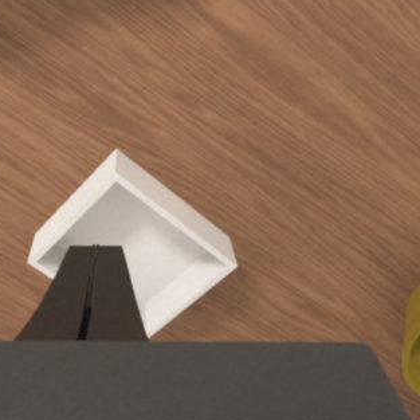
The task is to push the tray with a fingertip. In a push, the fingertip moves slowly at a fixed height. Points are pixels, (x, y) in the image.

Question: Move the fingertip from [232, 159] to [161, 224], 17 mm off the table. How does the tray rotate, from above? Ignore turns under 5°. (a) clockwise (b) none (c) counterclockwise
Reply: b
